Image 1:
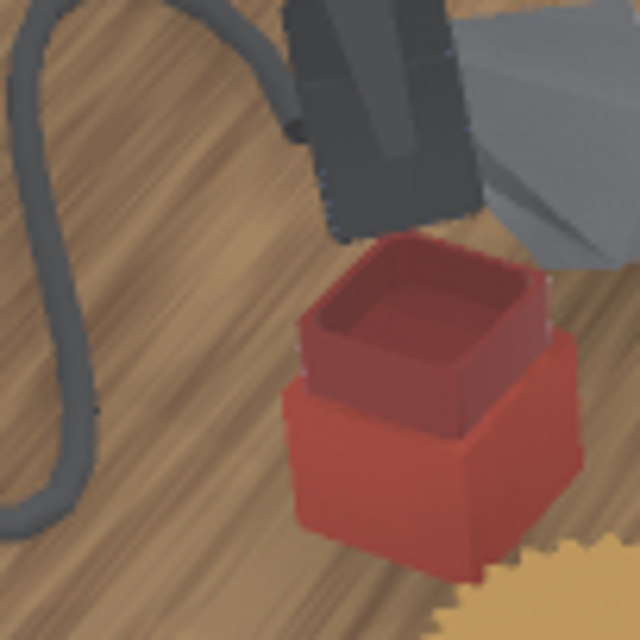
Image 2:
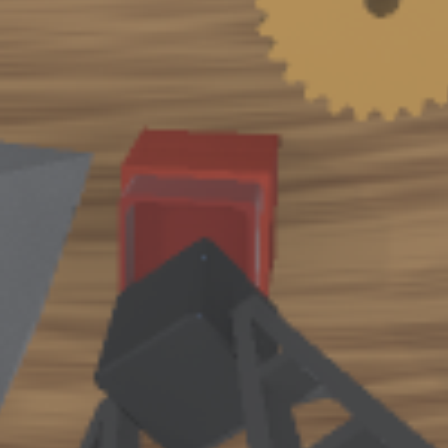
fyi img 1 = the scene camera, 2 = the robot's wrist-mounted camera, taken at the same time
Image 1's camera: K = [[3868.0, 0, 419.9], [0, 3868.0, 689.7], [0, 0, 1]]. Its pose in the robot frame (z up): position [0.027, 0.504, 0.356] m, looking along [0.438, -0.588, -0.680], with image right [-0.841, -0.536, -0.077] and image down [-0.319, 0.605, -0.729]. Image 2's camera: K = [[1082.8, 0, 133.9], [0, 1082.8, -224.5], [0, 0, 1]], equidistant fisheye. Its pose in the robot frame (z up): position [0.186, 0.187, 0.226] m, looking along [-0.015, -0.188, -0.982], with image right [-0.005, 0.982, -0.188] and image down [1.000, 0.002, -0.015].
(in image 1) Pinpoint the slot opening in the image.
(422, 300)

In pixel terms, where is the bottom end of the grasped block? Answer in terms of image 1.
(400, 186)

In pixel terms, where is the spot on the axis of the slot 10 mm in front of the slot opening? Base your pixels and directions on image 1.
(416, 241)

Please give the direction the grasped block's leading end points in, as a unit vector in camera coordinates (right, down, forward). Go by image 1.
[0.17, 0.71, 0.69]

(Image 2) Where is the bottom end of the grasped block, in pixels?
(198, 306)

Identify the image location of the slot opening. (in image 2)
(186, 260)

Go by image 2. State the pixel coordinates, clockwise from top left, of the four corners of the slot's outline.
(125, 200), (250, 207), (246, 317), (125, 308)

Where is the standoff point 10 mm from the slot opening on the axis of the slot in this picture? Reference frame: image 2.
(178, 282)

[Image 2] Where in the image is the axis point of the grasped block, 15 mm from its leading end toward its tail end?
(191, 353)

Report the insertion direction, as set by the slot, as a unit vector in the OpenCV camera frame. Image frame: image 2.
[0.19, 0.02, 0.98]

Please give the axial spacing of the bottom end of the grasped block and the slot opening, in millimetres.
23

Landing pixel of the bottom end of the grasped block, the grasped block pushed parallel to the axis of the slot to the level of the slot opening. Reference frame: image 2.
(214, 252)

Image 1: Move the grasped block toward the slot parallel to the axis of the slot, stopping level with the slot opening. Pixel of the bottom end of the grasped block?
(414, 326)

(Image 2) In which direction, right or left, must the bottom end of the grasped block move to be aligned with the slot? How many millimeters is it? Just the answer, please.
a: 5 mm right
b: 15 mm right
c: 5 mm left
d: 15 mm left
c

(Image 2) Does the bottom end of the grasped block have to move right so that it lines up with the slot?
No

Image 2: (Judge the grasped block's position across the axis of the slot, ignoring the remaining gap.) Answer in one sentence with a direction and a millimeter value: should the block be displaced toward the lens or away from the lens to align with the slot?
It should be displaced 3 mm away from the lens.

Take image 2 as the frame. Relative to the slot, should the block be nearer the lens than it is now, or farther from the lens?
Farther

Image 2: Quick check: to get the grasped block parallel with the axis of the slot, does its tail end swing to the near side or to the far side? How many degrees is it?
3 degrees to the near side

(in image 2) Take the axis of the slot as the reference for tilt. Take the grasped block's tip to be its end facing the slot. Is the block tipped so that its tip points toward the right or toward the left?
Its tip points toward the left.

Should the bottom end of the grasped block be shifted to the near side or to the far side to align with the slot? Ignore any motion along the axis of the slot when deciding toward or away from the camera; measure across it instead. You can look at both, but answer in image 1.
Far side

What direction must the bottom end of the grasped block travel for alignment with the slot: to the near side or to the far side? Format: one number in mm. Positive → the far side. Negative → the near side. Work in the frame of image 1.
6
